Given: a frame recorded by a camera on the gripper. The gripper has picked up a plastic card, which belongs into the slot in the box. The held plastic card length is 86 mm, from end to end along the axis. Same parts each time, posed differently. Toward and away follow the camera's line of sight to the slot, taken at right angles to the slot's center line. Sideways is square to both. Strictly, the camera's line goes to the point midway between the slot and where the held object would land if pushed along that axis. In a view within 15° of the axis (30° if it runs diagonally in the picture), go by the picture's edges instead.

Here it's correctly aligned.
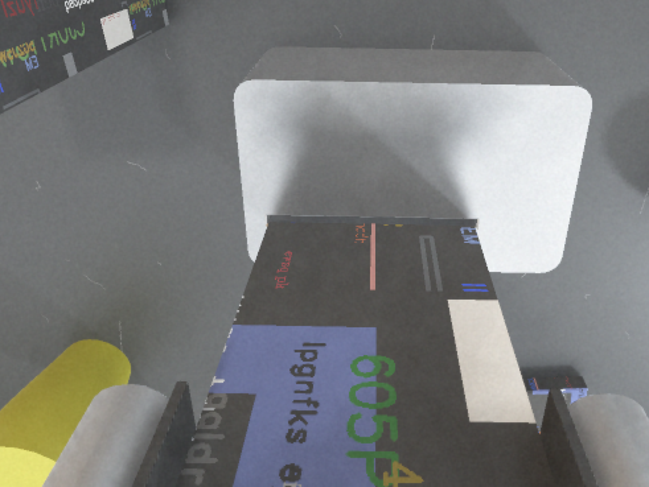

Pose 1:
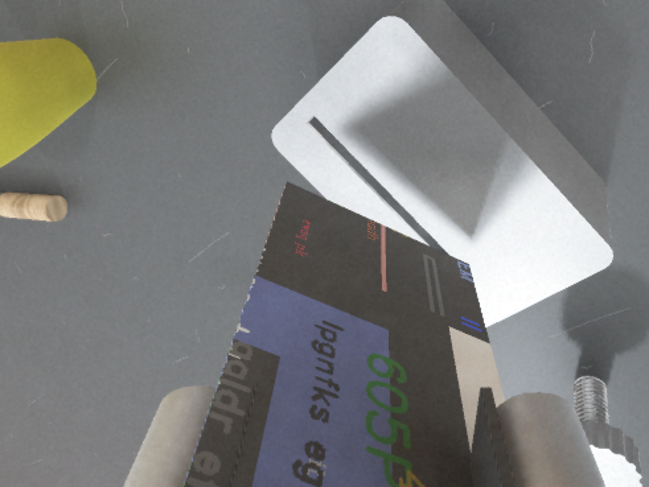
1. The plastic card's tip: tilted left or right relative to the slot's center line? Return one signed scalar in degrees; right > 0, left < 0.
-14

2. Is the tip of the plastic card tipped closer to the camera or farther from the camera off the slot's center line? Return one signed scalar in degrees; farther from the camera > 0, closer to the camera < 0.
10

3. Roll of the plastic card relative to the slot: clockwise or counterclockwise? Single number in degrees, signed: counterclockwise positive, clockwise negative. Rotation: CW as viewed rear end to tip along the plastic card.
17

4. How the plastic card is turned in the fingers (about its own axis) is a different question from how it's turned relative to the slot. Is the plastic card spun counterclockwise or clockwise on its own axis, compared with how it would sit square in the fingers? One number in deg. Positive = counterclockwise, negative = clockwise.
-26

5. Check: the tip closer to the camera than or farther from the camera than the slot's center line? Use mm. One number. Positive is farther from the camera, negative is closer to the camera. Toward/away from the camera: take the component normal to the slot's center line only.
1.6
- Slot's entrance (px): [381, 192]
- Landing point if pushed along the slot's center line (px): [392, 204]
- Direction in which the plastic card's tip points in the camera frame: [0.01, -0.44, 0.90]

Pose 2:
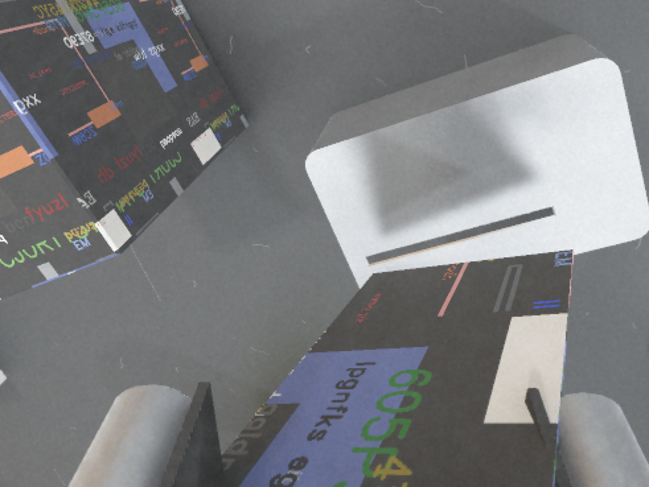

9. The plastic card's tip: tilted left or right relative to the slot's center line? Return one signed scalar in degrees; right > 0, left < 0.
14

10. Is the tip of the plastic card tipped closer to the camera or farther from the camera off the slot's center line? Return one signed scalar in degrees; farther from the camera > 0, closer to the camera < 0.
8

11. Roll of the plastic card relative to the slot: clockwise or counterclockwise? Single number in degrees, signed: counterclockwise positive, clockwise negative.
-2

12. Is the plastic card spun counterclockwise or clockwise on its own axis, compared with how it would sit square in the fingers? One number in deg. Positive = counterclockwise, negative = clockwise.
18

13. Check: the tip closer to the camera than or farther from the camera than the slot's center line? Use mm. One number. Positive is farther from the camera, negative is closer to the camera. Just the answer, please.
-1.3
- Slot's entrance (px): [456, 237]
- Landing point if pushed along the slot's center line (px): [463, 233]
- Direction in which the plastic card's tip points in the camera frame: [0.36, -0.28, 0.89]

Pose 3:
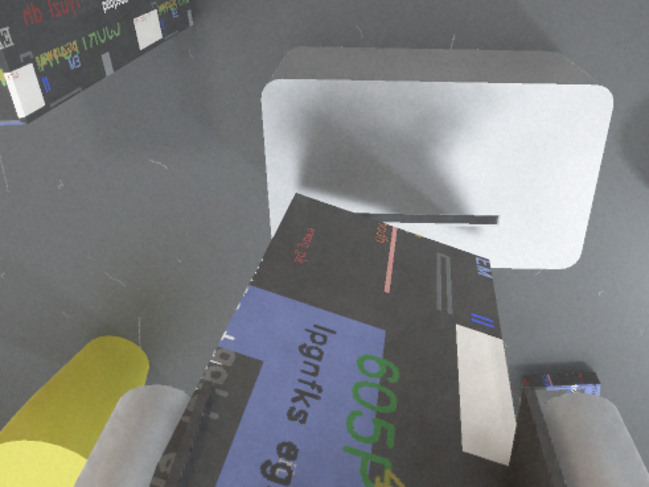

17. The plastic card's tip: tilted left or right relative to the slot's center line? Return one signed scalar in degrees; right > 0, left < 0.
5

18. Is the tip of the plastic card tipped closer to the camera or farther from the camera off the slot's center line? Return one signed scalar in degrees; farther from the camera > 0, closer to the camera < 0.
1

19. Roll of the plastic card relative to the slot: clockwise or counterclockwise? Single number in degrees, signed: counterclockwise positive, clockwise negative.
-18

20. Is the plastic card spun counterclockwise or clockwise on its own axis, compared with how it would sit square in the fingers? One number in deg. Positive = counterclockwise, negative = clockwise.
-18

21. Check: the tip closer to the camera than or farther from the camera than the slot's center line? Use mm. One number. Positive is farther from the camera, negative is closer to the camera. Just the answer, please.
0.0
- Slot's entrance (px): [394, 219]
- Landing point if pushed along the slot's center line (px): [392, 219]
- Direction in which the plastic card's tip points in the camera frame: [0.10, -0.43, 0.90]

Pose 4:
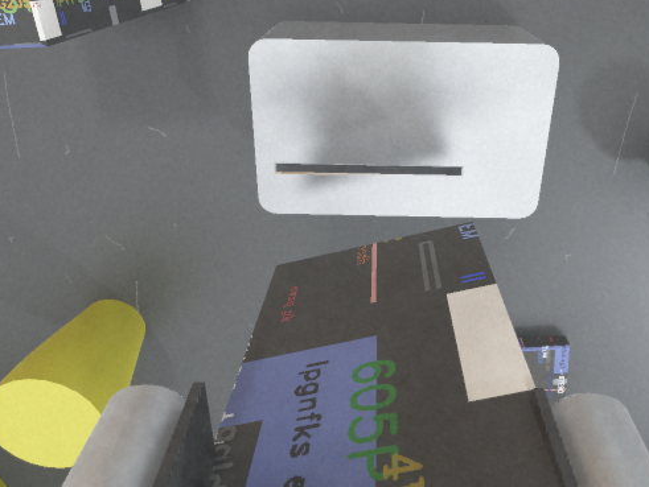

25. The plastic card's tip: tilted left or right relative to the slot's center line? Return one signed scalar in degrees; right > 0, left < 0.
0

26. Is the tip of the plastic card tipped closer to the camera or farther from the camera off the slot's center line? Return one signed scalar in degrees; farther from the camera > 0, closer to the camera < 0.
3

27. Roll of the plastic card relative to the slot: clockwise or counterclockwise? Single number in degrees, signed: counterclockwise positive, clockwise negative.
15

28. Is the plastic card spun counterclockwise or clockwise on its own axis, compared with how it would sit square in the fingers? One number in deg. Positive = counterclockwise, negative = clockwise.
15

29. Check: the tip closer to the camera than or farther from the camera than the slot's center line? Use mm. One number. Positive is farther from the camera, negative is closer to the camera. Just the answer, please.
11.4
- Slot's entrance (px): [368, 170]
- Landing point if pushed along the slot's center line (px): [374, 204]
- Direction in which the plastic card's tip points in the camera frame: [0.01, -0.35, 0.94]

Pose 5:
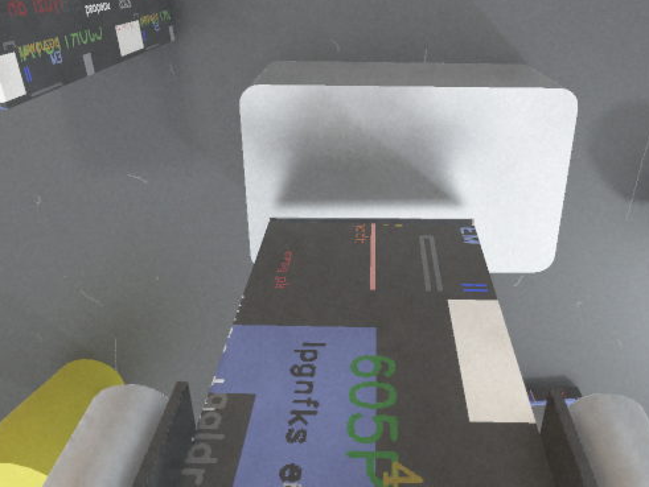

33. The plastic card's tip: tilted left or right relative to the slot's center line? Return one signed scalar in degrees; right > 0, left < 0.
2

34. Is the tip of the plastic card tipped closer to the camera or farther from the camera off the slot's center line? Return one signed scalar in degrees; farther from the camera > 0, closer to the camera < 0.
-4

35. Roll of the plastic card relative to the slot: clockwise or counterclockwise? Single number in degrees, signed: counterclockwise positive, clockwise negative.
0

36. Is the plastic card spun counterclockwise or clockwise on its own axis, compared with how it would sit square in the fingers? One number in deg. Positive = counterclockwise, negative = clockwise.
0

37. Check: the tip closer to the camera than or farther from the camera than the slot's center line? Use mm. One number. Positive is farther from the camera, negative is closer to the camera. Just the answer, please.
-2.5
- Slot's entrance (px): [371, 223]
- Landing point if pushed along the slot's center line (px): [371, 215]
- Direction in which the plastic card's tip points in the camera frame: [0.01, -0.44, 0.90]

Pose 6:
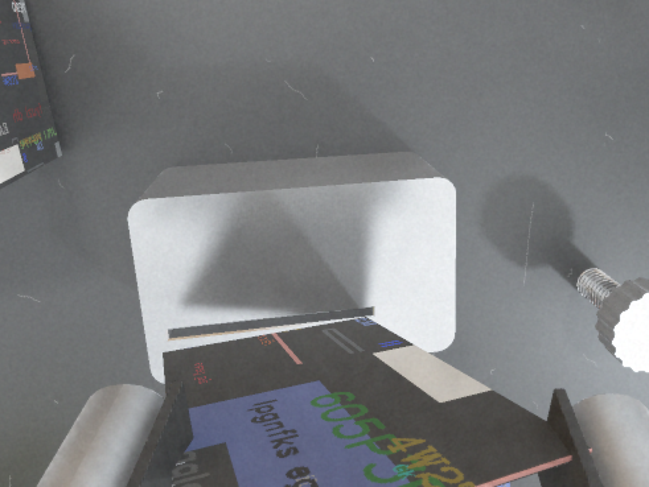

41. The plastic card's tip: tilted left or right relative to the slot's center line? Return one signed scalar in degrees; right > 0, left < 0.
-12

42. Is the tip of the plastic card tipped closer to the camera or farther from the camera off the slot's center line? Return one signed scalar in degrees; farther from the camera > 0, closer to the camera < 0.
16

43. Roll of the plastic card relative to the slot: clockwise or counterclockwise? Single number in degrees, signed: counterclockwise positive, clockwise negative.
-2

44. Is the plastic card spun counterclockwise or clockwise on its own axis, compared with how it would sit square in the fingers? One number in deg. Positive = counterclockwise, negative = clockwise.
6
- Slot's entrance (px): [273, 323]
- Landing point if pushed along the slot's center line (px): [271, 323]
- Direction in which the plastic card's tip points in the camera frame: [-0.38, 0.02, 0.93]

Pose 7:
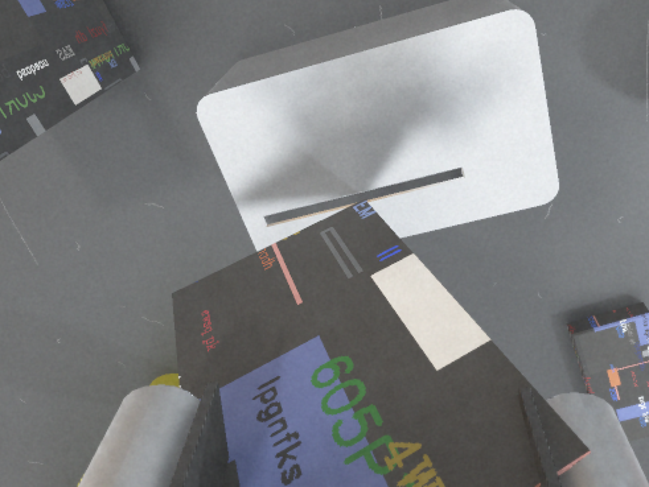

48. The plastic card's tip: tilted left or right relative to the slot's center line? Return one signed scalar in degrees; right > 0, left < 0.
-20

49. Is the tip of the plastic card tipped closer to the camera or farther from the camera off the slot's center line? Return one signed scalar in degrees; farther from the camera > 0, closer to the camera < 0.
8

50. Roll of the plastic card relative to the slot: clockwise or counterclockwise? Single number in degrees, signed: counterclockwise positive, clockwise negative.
2

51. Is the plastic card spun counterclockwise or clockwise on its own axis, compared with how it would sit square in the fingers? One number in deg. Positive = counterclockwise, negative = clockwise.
20

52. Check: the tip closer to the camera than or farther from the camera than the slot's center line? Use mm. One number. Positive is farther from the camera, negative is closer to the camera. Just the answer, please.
12.2
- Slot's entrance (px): [361, 197]
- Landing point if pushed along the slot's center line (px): [279, 221]
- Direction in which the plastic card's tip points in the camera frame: [-0.36, -0.36, 0.86]
